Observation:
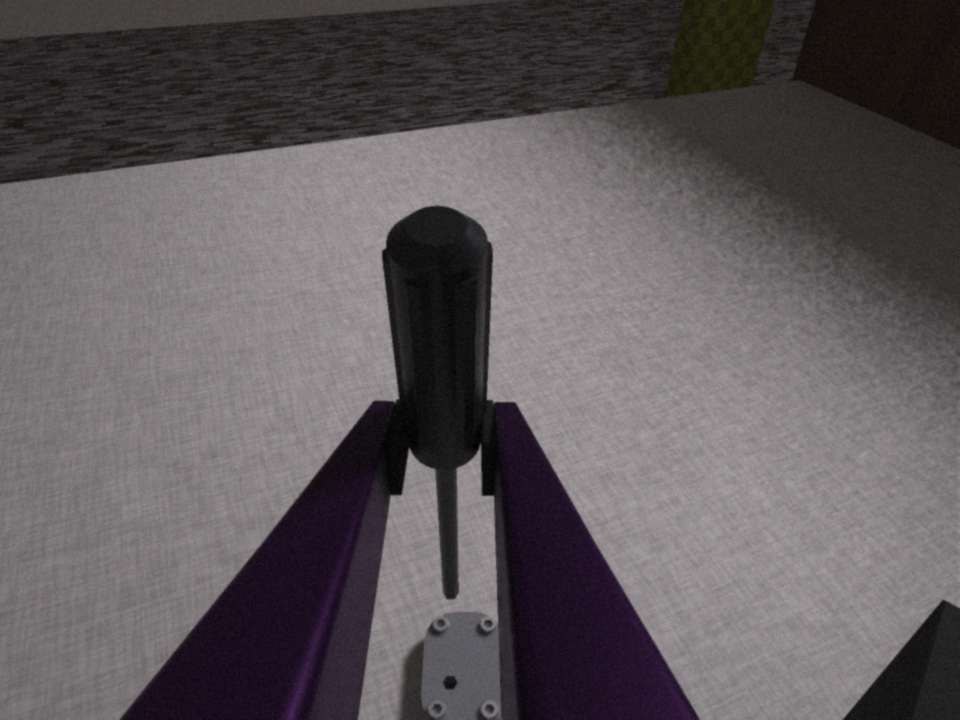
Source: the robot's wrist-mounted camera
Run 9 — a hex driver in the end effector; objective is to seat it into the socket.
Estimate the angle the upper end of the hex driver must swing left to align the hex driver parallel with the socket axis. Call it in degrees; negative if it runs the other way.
-1
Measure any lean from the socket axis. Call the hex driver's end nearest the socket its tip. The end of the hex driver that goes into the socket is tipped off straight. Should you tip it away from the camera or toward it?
toward
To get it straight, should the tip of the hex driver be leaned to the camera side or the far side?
Lean it 10° to the camera side.
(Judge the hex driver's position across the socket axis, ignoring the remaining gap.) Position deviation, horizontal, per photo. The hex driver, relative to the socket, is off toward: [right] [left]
Right
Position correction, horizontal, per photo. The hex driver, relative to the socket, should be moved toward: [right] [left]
Left
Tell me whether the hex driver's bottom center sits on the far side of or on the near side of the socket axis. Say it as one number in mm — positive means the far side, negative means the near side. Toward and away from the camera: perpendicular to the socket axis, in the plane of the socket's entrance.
6
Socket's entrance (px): [450, 682]
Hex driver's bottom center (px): [450, 593]
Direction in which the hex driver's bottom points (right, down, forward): [-0.02, 0.64, 0.76]
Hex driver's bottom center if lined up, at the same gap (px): [448, 613]
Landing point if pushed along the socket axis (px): [451, 663]
